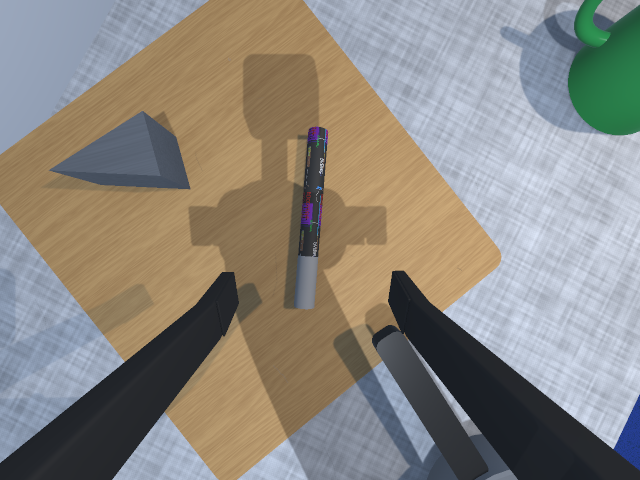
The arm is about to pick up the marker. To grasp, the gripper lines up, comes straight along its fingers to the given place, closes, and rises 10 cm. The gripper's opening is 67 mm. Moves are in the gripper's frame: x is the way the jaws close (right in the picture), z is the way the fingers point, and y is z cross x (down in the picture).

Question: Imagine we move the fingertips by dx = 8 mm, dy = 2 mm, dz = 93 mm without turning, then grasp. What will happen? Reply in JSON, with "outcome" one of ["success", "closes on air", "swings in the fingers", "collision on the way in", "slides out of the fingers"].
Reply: {"outcome": "success"}

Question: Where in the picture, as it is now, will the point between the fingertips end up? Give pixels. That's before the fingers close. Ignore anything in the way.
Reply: [323, 220]

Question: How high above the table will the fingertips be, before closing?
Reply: 11 mm
